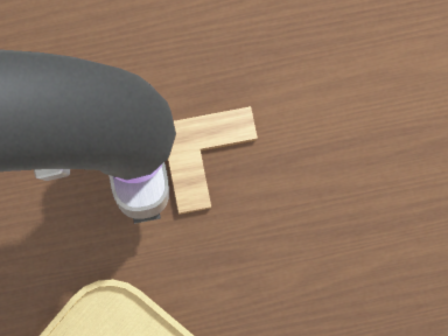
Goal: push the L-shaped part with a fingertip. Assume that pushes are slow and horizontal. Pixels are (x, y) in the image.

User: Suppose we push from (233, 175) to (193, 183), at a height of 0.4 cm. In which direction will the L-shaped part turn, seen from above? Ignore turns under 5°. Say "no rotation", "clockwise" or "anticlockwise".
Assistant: clockwise

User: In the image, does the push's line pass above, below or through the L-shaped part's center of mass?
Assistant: Below it

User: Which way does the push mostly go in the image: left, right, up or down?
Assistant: left
